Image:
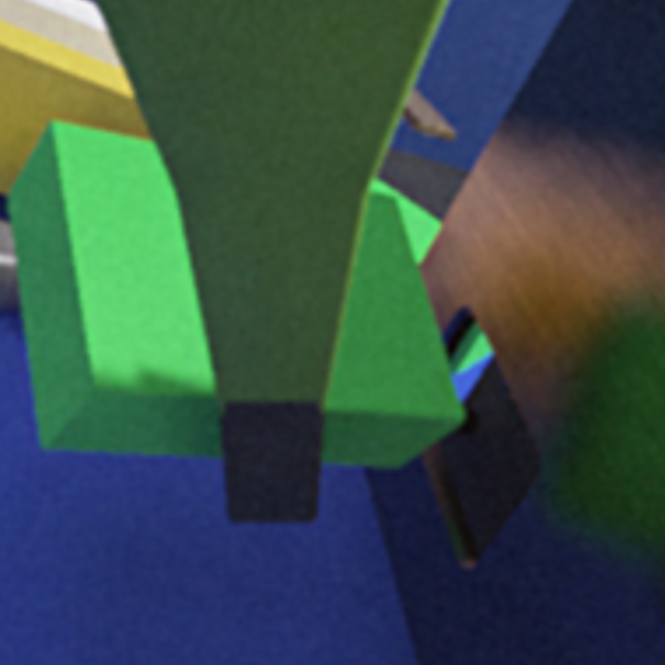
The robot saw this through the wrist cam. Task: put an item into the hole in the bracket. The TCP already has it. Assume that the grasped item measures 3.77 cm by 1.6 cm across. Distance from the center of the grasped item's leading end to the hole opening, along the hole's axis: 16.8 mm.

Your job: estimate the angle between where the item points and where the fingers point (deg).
59.6°
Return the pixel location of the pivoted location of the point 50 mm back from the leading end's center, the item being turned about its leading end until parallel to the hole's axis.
(62, 219)
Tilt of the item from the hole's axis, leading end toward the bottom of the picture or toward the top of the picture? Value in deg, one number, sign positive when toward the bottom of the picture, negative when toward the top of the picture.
-8.7
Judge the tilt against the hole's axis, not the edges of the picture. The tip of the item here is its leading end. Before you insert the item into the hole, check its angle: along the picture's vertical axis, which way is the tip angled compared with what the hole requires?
Up
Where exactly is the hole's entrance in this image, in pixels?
(464, 428)
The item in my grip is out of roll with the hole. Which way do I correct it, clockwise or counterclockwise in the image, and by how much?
Counterclockwise, by 21.9°.
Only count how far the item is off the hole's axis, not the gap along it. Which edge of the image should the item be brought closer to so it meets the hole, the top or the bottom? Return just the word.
bottom
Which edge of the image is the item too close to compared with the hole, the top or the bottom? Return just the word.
top
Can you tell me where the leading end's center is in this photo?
(394, 329)
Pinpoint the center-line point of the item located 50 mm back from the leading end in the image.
(76, 286)
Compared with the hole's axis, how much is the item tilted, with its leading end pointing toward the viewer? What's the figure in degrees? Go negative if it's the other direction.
-15.5
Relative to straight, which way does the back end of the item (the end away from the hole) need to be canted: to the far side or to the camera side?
Far side
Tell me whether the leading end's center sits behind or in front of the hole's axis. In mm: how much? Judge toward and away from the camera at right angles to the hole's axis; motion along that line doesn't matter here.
in front, 2 mm
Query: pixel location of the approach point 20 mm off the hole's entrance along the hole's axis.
(348, 392)
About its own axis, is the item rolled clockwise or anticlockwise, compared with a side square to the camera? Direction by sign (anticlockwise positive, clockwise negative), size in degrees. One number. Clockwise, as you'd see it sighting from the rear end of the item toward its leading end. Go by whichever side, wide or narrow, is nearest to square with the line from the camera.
35.9
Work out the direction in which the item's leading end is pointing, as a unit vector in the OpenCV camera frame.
[0.85, 0.06, 0.53]
